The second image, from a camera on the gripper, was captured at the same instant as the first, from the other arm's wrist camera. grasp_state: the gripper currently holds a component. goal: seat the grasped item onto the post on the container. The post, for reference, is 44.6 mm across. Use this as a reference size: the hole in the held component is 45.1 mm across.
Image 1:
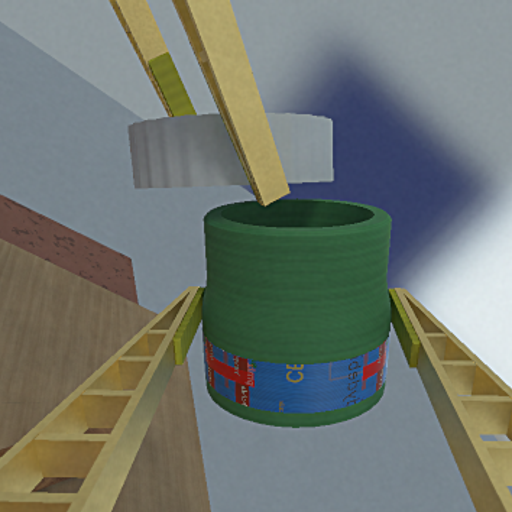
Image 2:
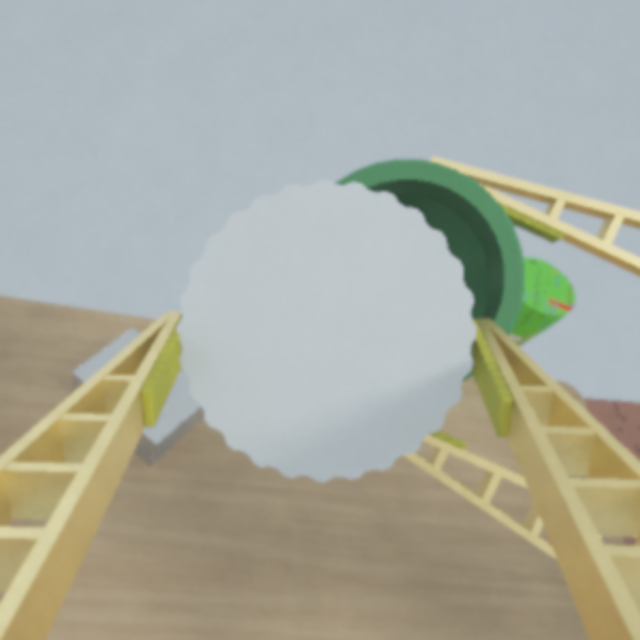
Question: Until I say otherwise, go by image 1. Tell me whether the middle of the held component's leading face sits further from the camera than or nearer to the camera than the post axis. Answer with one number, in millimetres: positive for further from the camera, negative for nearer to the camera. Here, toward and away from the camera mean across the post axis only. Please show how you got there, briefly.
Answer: Leading end at (235, 184), post at (297, 212)
Gap along the axis ≈ 5.3 mm
Pushed straight on, it lands at (235, 206)
Its miss has a component of 6.4 px further from the camera
Scale that way ≈ 0.7 px/mm
Offset = 6.4 / 0.7 = 9.1 mm
Answer: 9.1
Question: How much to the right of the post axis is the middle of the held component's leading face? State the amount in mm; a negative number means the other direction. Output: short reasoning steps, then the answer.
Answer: Leading end at (235, 184), post at (297, 212)
Gap along the axis ≈ 5.3 mm
Pushed straight on, it lands at (235, 206)
Its miss has a component of 61.2 px to the left
Scale that way ≈ 4.05 px/mm
Offset = 61.2 / 4.05 = 15.1 mm
Answer: -15.1
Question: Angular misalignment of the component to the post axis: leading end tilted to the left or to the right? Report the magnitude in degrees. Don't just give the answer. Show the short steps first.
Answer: Leading end at (235, 184)
10 mm back along its center line: (232, 142)
If it were straight, that would be at (233, 142)
The difference has a component of 1.3 px to the left
At about 4.1 px/mm, that's 1.3 / 4.1 = 0.3 mm
Its tail end leans asin(0.3 / 10) = 2° that way, so its leading end points to the right
Answer: Right, 2 degrees
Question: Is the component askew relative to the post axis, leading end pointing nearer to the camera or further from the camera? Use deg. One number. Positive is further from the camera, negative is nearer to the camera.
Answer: -7
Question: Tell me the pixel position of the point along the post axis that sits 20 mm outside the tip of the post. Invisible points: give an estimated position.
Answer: (298, 122)
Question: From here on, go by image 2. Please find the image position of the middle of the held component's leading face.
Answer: (332, 335)
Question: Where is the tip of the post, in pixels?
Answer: (406, 277)
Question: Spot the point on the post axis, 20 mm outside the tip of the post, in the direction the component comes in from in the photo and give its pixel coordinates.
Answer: (420, 264)
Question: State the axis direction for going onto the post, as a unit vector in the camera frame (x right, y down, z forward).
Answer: [0.01, -0.04, 1.00]
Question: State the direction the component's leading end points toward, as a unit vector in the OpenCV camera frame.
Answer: [0.14, -0.03, 0.99]
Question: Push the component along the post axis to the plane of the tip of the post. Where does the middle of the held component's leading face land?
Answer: (331, 336)
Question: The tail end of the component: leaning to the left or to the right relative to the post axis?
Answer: Left
